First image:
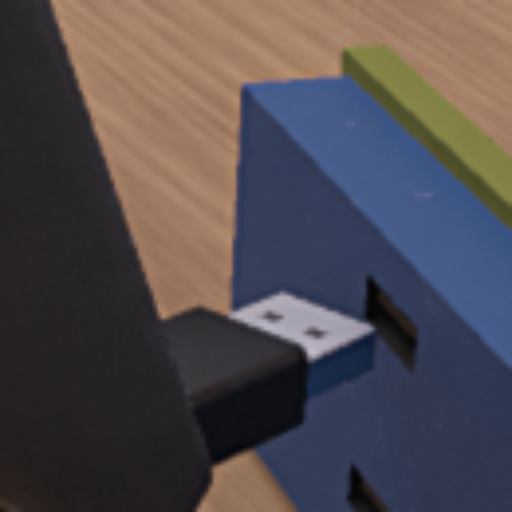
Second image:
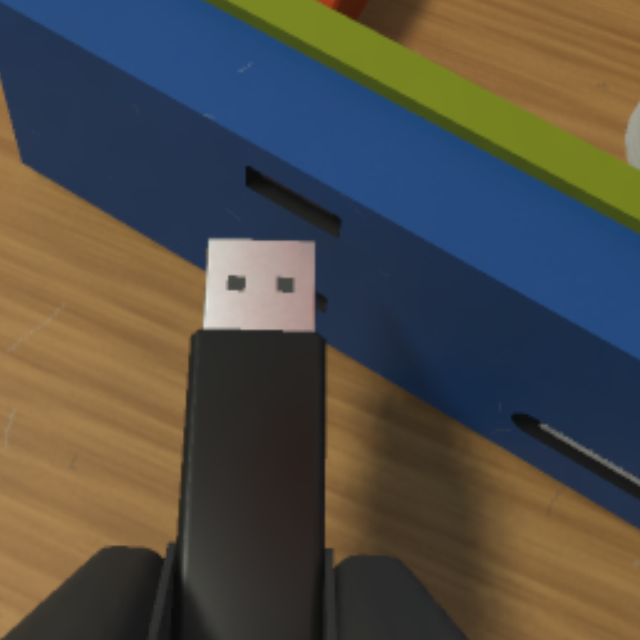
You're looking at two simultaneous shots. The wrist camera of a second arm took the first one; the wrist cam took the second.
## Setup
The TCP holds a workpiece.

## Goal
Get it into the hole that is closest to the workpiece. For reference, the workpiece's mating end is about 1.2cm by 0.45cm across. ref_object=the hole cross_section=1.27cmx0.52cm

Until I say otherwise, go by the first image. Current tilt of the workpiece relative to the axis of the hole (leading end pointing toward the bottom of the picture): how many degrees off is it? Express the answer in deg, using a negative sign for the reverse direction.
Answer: -11
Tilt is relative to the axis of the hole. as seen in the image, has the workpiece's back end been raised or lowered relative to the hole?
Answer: it's been lowered.
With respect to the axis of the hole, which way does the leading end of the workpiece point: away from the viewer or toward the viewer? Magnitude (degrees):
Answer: 28° away
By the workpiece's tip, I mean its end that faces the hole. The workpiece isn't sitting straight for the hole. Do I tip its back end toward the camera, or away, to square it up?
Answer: Away
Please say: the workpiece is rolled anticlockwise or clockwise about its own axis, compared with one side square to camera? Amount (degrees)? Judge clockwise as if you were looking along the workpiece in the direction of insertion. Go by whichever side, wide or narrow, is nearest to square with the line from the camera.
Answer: 36° clockwise
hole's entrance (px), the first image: [390, 323]
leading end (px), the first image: [327, 331]
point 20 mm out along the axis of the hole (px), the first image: [200, 345]
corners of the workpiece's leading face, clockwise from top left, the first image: [281, 291], [378, 328], [374, 370], [278, 333]
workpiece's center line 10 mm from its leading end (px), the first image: [264, 358]
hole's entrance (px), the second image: [292, 201]
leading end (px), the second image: [262, 248]
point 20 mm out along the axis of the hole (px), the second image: [195, 339]
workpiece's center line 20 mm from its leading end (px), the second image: [256, 415]
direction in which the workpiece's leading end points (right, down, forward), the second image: [0.04, -0.85, 0.52]
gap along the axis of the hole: 6.9 mm
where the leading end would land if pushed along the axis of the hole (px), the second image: [294, 202]
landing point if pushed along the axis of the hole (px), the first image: [391, 323]
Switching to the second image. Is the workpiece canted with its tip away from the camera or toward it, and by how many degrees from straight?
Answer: Tip away from the camera, 11°
